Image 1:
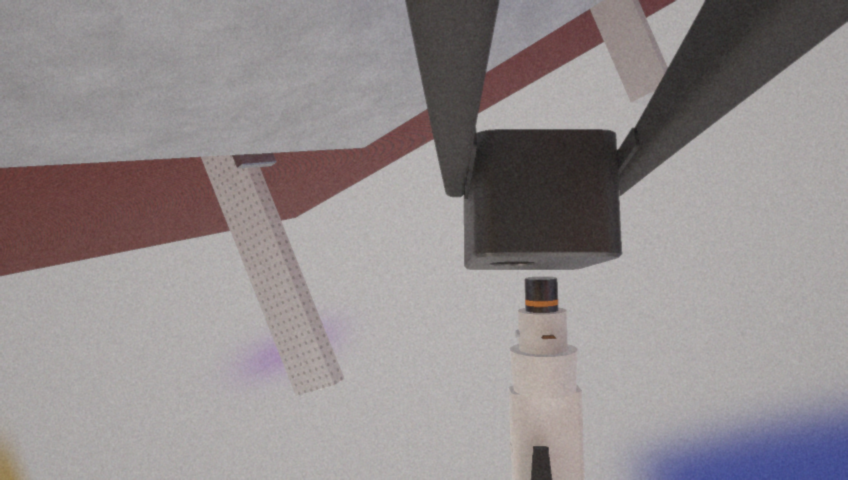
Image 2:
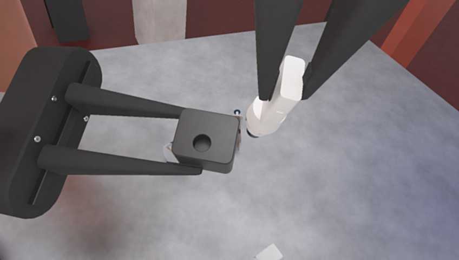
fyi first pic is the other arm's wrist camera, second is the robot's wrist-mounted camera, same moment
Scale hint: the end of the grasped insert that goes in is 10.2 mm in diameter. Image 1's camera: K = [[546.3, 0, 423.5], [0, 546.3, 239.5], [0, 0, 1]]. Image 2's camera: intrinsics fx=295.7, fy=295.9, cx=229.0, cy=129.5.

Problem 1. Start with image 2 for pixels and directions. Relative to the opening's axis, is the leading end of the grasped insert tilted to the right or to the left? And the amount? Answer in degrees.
left, 10 degrees
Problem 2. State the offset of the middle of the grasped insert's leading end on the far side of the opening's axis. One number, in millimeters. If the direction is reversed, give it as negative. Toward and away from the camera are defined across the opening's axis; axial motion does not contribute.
8
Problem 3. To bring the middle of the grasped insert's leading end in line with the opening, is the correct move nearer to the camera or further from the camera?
nearer
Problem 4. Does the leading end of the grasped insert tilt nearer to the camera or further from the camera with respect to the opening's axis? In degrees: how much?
nearer, 1 degree
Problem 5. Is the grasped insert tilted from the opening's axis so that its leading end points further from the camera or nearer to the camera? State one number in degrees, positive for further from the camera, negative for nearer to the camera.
-1
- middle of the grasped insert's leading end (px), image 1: (540, 277)
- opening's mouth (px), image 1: (512, 263)
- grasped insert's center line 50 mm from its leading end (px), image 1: (546, 435)
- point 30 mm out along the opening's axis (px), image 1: (515, 384)
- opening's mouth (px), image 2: (201, 142)
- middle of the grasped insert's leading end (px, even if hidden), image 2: (253, 130)
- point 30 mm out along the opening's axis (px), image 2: (197, 126)
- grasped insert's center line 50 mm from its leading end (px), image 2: (279, 95)
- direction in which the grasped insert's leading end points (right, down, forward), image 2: [-0.18, 0.35, 0.92]
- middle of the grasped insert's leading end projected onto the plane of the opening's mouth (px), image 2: (253, 131)
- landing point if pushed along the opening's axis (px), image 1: (540, 272)
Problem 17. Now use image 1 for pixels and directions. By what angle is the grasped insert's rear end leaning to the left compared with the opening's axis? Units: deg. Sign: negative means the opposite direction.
-1
